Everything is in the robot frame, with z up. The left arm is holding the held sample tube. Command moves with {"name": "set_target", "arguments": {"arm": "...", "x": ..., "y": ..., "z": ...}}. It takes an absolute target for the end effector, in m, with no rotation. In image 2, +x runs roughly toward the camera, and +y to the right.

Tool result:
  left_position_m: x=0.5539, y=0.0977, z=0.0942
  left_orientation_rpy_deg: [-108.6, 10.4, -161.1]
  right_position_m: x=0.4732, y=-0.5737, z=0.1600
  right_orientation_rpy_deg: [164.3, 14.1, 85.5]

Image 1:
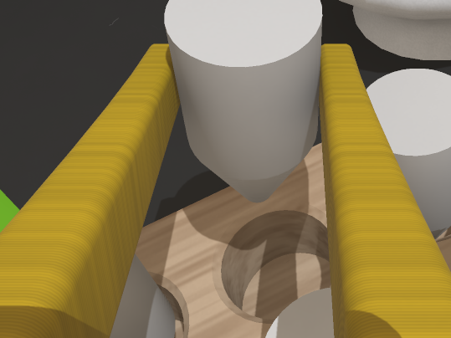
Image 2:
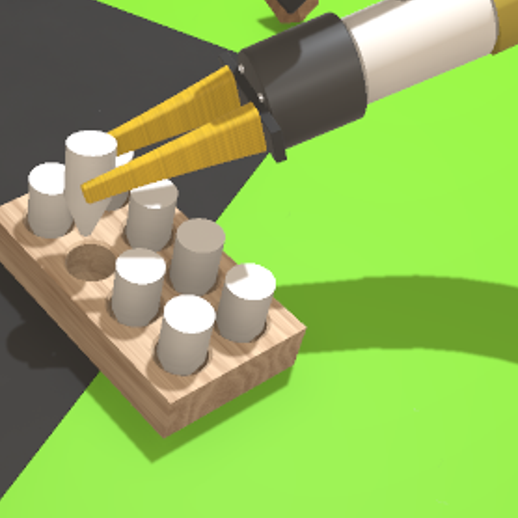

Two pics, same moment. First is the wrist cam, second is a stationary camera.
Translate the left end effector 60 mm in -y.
{"name": "set_target", "arguments": {"arm": "left", "x": 0.5539, "y": 0.0377, "z": 0.0942}}
